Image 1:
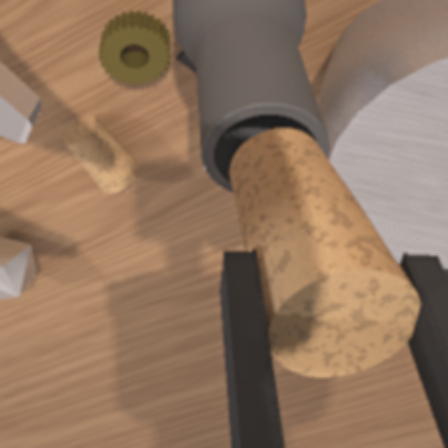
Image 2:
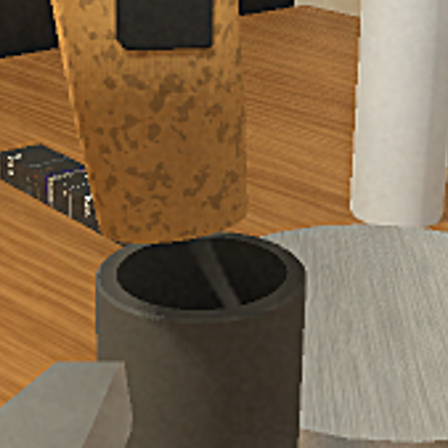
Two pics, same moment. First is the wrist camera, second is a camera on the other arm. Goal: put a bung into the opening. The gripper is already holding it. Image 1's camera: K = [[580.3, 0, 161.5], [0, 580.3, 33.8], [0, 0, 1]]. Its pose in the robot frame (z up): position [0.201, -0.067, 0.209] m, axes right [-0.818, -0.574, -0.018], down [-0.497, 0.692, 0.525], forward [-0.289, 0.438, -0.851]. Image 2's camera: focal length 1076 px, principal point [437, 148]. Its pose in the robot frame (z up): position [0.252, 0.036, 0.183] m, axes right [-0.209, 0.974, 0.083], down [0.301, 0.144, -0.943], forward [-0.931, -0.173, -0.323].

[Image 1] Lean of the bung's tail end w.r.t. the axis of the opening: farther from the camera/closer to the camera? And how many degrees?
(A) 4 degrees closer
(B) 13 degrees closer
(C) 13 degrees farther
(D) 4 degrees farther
A
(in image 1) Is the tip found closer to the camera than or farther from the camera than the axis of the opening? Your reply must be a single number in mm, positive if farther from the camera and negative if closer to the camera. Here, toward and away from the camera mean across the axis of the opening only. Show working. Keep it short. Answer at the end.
Image 1: tip at [276, 167], opening at [265, 154]
Image 2: tip at [174, 218], opening at [203, 270]
Let g be the gap along the axis, d the offset away from image 1's camera, and s the offset to the right in image 1
s ≈ 1.5 mm
In image 1 it looks 2.6 mm out along the axis: 0.69 g + 0.72 d - 0.01 s = 2.6
In image 2 it looks -3.4 mm across the axis (right is positive): 0.9 d - 0.43 s = -3.4
Solving: g = 7.0 mm, d = -3.1 mm
Answer: -3.1
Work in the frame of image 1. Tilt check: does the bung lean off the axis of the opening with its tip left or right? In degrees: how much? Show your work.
Tip at [276, 167]
30 mm back along its center line: [336, 306]
If it were straight, that would be at [308, 321]
The difference has a component of 30.2 px right
At about 7.33 px/mm, that's 30.2 / 7.33 = 4.1 mm
Its tail end leans asin(4.1 / 30) = 8° that way, so its tip points left
Answer: 8 degrees left
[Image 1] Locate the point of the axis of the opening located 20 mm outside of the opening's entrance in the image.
[281, 237]
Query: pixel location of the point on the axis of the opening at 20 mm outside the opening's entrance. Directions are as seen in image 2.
[205, 115]
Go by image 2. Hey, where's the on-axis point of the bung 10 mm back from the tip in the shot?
[164, 137]
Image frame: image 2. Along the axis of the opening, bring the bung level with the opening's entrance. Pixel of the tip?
[174, 270]
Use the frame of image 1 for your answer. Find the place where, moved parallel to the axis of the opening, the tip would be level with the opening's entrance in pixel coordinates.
[270, 141]
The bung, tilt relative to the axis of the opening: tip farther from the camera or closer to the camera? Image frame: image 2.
Closer
